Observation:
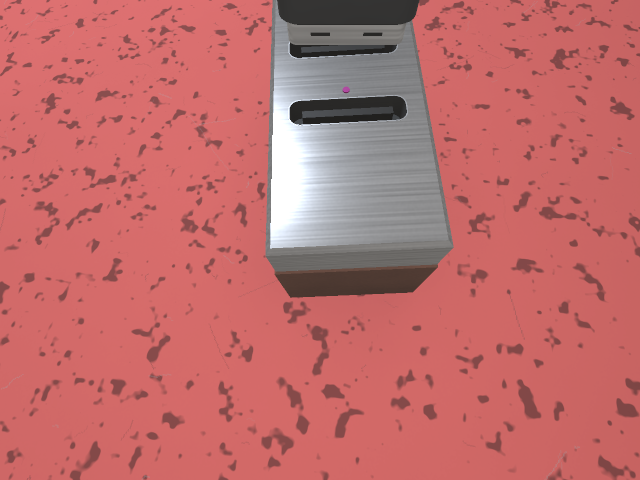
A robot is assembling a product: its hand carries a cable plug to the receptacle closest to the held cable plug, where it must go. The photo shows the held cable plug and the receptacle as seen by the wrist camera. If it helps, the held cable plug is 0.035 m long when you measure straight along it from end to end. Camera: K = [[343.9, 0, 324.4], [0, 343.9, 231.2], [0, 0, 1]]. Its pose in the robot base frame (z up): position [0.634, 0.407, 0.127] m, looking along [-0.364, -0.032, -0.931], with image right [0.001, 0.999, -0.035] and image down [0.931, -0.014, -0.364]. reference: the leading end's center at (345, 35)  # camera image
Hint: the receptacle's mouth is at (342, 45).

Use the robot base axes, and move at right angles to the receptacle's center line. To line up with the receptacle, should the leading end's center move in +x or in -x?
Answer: -x
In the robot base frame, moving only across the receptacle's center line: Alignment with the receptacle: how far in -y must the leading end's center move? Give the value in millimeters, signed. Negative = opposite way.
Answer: +0.6
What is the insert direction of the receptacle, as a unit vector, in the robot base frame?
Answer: [0.00, 0.00, -1.00]
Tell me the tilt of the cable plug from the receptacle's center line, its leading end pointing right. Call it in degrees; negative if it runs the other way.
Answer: -2
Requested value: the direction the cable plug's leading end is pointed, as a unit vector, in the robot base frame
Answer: [0.01, -0.03, -1.00]
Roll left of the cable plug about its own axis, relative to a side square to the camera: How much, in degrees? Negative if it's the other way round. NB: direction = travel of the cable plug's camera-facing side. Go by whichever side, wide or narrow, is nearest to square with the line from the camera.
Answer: -4
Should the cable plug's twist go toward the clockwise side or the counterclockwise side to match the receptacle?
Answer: counterclockwise
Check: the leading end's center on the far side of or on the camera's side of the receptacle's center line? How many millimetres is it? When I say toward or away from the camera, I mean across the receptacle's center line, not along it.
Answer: 4.5 mm to the camera's side
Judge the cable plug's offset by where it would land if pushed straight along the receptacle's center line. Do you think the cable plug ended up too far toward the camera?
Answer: Yes
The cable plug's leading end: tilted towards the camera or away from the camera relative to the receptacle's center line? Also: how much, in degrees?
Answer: 0°
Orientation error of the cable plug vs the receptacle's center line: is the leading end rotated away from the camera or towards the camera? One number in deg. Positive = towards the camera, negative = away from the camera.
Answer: 0
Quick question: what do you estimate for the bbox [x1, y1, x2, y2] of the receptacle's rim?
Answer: [289, 33, 396, 58]
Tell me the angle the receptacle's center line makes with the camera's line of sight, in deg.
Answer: 50
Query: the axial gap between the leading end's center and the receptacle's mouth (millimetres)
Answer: 6.8
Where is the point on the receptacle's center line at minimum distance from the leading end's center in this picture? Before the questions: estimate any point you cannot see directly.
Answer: (343, 24)
